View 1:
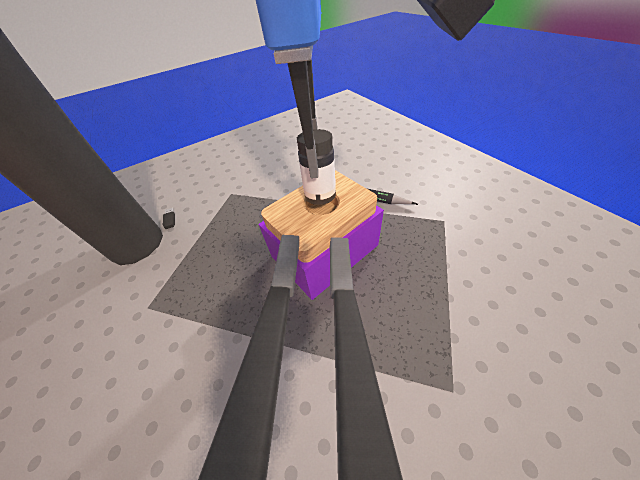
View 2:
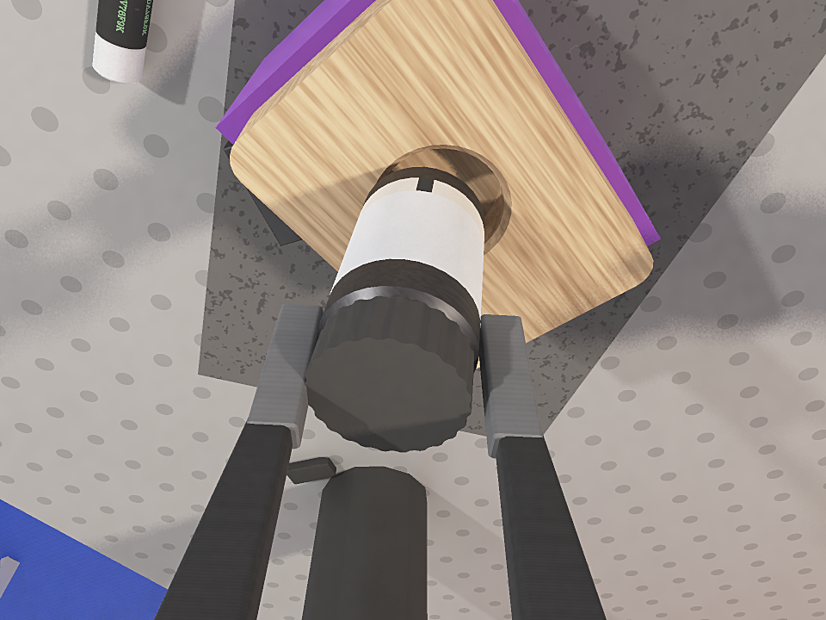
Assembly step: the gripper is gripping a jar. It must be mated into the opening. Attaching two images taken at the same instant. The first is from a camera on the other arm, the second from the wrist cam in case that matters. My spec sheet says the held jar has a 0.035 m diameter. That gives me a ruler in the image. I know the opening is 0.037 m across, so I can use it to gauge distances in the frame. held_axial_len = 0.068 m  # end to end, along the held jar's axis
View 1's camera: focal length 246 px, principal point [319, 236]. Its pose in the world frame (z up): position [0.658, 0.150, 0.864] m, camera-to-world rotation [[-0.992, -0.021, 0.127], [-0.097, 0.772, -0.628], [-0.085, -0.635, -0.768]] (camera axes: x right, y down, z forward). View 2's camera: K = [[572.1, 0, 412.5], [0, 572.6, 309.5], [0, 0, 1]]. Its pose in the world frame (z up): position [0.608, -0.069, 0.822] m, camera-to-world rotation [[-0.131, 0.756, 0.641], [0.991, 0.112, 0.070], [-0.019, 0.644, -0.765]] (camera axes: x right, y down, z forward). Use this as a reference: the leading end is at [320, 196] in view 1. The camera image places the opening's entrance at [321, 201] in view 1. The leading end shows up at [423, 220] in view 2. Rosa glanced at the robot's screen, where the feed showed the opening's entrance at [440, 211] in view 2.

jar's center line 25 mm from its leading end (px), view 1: [318, 177]
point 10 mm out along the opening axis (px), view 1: [320, 195]
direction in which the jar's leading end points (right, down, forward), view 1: [0.08, 0.71, 0.70]
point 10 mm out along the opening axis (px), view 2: [441, 230]
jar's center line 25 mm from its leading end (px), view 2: [413, 271]
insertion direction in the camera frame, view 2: [0.02, -0.64, 0.76]
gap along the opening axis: 4 mm
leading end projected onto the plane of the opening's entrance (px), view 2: [423, 213]
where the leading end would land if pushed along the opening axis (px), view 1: [320, 199]
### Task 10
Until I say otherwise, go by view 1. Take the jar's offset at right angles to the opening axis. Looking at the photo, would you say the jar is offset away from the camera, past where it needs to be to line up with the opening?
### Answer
Yes
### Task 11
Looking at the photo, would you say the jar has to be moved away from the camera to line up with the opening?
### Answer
No
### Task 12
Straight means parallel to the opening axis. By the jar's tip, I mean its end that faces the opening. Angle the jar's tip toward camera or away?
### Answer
away
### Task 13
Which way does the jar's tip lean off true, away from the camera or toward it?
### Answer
Toward
